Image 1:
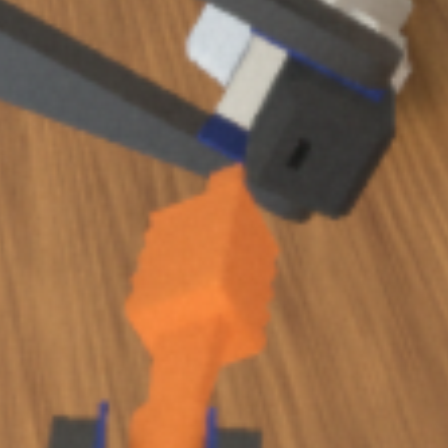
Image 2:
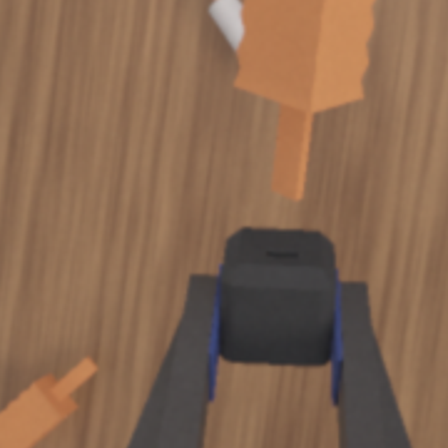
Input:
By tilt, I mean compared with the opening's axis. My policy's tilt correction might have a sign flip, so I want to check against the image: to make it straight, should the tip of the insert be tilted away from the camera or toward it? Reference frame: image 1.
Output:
The tip should be tilted away from the camera.
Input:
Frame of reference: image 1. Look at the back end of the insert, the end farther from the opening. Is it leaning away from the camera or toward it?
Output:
Away
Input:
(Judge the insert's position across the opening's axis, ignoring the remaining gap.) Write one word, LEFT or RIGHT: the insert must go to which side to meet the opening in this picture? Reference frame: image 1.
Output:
RIGHT
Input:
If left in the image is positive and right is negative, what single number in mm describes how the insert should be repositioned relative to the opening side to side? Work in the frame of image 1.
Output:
-9 mm
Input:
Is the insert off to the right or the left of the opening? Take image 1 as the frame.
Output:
It's off to the left.
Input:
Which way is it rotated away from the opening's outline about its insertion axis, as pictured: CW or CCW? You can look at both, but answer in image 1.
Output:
CW
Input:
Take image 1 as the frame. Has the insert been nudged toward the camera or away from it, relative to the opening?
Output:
Toward it
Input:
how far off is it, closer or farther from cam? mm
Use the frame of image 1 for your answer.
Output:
closer, 3 mm
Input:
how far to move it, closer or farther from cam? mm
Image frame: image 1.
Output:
farther, 3 mm
